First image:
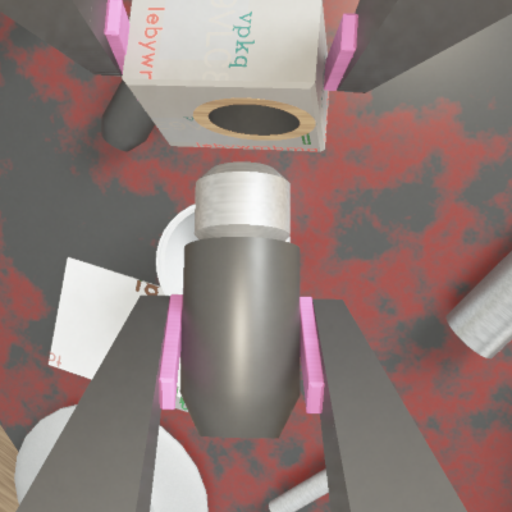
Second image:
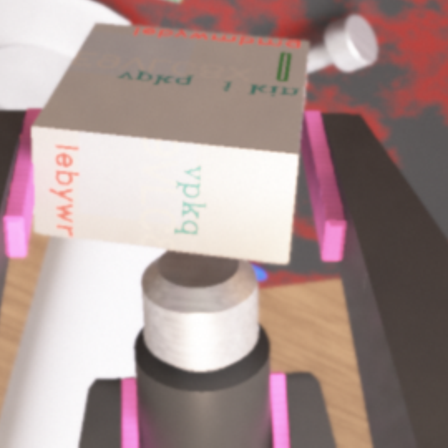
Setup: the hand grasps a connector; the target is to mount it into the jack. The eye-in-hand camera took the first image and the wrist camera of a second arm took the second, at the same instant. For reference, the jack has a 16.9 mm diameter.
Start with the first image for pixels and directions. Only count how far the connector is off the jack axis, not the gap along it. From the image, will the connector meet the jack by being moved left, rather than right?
No
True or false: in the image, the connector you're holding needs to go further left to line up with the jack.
False
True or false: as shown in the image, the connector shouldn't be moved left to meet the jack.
True
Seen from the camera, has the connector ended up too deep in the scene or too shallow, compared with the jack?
Too shallow
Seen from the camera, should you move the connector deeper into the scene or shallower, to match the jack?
Deeper
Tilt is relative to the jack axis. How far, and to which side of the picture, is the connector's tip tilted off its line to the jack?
4° to the left
